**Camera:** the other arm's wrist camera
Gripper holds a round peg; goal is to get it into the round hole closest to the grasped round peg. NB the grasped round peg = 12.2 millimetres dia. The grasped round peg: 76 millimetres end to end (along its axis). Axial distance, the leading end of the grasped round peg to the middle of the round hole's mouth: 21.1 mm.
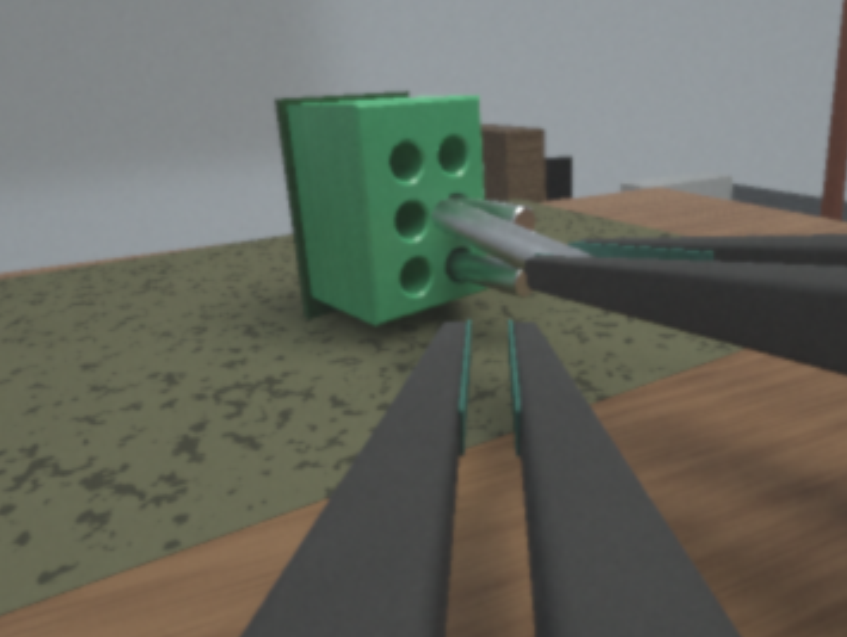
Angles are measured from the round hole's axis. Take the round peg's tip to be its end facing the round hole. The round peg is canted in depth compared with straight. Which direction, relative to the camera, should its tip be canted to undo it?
Toward the camera
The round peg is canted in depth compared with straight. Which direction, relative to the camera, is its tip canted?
Away from the camera
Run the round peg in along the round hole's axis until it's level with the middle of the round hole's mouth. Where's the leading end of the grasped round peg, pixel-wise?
(412,208)
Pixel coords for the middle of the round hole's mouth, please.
(412,220)
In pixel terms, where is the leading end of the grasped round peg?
(445,214)
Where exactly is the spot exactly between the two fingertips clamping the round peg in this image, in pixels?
(553,262)
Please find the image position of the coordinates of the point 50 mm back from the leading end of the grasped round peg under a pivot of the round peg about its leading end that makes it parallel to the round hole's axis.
(548,233)
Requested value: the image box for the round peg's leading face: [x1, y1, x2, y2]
[432, 199, 458, 229]
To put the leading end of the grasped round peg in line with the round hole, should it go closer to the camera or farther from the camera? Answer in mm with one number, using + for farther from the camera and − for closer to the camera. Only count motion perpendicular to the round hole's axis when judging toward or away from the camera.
1
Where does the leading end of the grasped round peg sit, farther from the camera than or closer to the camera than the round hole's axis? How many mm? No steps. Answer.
closer, 1 mm
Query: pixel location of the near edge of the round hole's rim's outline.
(396,217)
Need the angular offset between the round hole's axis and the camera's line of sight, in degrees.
36°
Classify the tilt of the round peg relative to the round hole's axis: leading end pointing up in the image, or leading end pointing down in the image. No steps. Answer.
up
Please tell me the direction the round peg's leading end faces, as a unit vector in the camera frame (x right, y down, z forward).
[-0.53, -0.30, 0.79]
